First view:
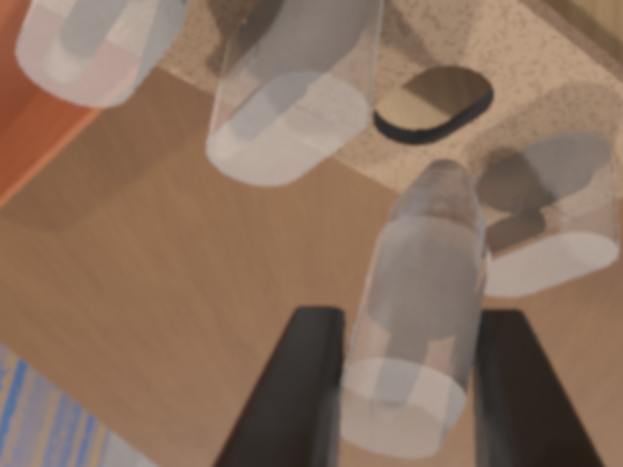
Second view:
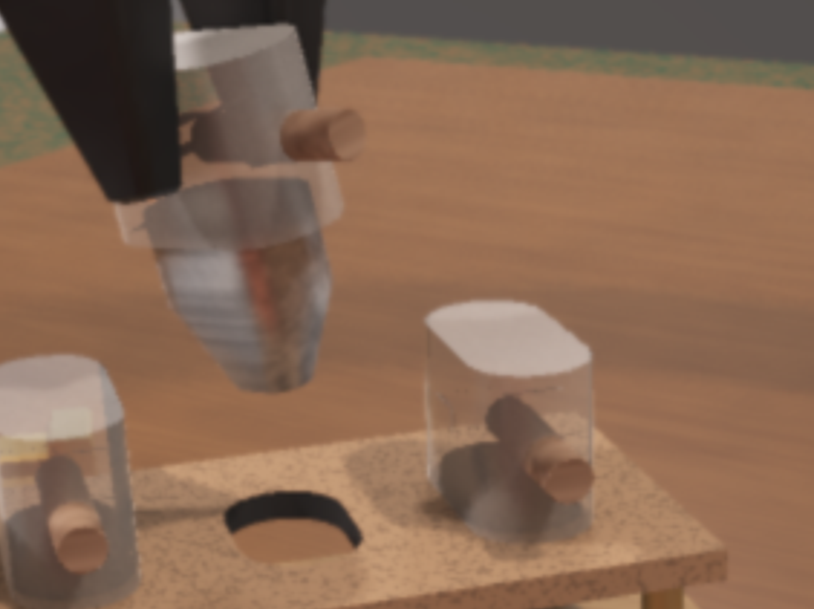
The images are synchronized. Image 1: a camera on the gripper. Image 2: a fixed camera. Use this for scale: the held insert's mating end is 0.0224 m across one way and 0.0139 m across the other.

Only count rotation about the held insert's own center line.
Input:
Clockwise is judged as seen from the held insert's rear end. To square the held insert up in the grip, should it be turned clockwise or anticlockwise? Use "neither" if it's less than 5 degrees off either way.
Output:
Anticlockwise
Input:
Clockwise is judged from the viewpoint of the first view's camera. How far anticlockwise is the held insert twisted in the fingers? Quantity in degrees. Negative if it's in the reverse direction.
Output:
-9.1
